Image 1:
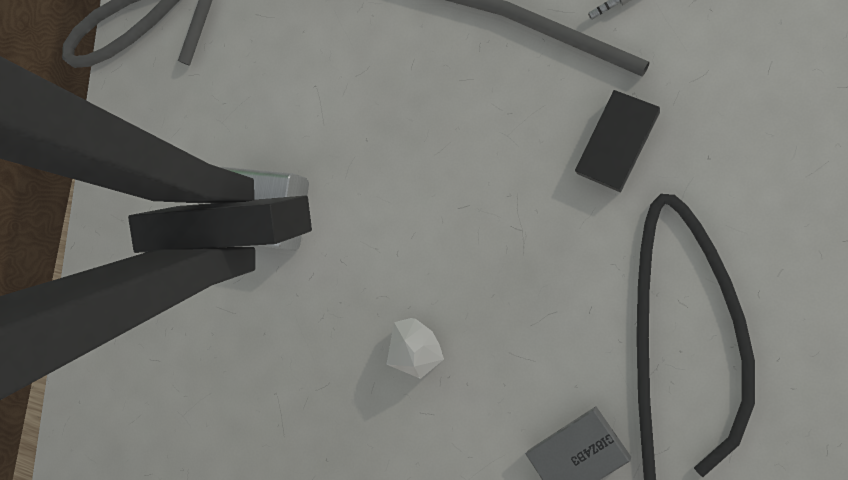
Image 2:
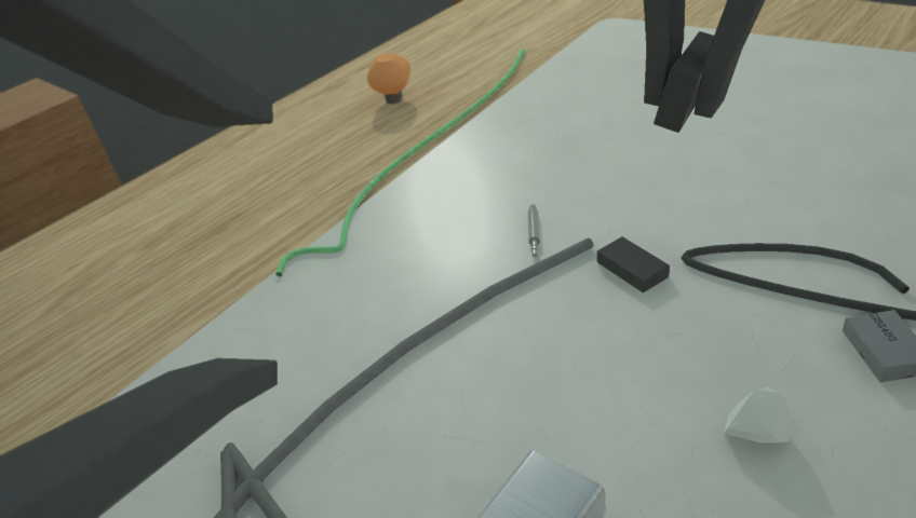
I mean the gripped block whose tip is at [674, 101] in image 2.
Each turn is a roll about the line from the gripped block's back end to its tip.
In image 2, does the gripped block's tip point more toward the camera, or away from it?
Toward
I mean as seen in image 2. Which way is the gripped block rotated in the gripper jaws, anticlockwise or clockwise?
Clockwise
